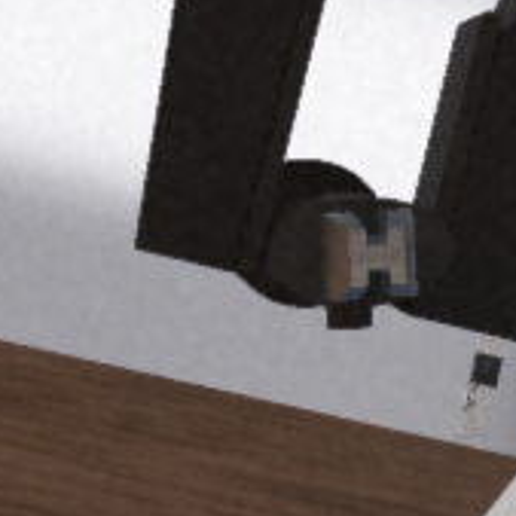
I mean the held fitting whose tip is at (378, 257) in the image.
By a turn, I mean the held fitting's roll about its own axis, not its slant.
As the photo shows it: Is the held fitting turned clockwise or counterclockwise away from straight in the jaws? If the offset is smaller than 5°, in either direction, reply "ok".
Counterclockwise
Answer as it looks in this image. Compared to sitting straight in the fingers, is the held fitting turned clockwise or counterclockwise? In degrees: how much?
17° counterclockwise
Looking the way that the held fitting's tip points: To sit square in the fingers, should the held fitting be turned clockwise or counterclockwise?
Counterclockwise
